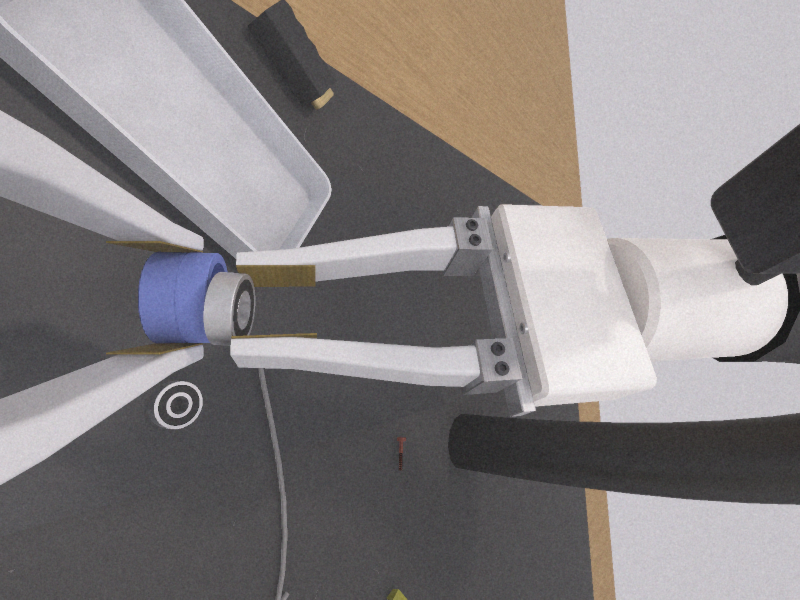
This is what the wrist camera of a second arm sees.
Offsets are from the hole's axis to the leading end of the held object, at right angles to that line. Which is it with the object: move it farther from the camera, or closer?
Move it farther from the camera, 12.4 mm.
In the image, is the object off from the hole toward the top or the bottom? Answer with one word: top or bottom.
bottom
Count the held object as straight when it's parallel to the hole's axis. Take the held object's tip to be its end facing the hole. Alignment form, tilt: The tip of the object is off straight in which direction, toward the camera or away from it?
The tip is off straight by 7° away from the camera.
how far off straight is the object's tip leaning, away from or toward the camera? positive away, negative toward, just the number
+7°
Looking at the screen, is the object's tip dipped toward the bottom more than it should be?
No
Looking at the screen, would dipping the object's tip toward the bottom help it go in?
Yes
